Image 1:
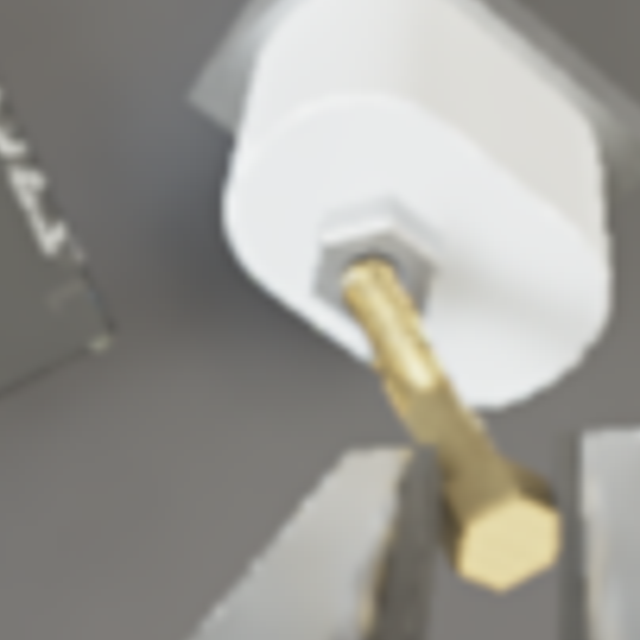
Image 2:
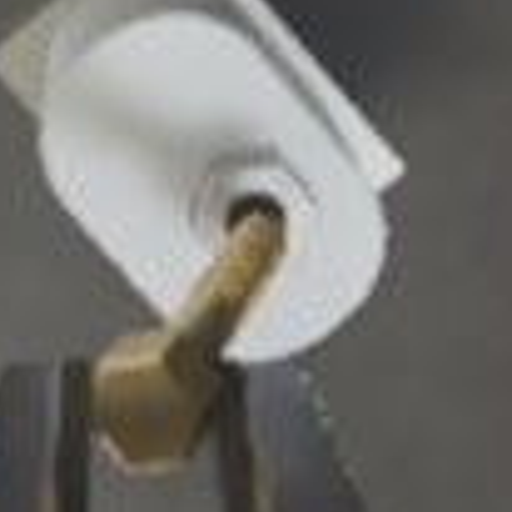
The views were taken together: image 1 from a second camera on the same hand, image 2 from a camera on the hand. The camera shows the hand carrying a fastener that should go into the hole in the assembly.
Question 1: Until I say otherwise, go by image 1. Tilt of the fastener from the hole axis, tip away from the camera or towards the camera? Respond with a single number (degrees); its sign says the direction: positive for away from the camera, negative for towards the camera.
+3
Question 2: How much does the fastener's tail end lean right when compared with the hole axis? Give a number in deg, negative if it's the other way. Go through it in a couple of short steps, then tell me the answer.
Tip at (367, 287)
30 mm back along its center line: (466, 464)
If it were straight, that would be at (347, 480)
The difference has a component of 116.6 px right
At about 11.29 px/mm, that's 116.6 / 11.29 = 10.3 mm
Its tail end leans asin(10.3 / 30) = 20° that way, so its tip points left
Answer: +20
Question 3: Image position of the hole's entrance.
(375, 280)
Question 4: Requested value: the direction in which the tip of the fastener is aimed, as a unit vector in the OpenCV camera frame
[-0.29, -0.53, 0.80]
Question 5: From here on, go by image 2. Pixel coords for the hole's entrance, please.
(256, 222)
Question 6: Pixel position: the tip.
(264, 240)
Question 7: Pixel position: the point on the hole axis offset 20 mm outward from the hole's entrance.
(280, 301)
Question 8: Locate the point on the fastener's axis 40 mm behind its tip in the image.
(147, 409)
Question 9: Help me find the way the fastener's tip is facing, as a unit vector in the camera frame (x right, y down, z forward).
[0.33, -0.11, 0.94]
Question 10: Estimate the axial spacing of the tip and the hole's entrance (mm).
2.6 mm
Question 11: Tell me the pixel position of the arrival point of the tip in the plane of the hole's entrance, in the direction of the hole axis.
(261, 230)
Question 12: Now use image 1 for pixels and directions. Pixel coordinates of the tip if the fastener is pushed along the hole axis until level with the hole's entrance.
(368, 272)
